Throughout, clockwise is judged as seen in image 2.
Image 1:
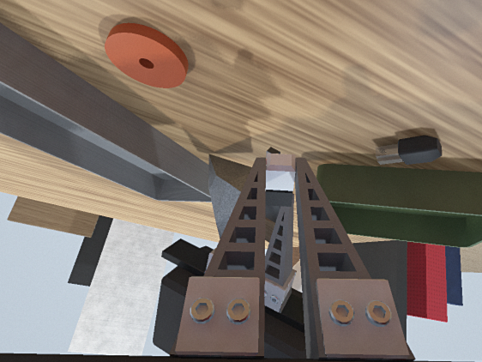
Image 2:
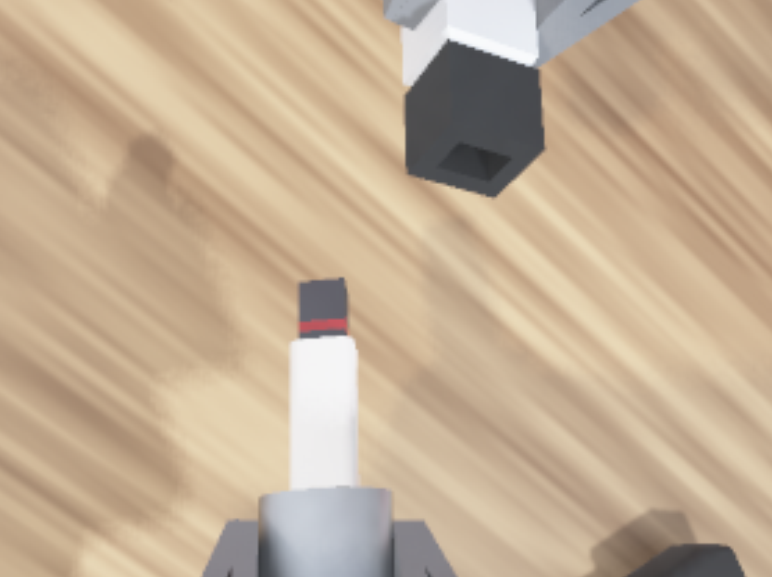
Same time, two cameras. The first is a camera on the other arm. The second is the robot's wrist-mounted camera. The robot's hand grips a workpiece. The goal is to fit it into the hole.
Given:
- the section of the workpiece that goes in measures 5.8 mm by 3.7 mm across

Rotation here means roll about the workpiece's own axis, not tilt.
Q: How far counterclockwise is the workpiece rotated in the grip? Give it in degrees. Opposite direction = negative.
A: +11
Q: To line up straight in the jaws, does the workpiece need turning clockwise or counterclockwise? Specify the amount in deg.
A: 11° clockwise
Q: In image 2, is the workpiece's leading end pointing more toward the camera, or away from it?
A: Away
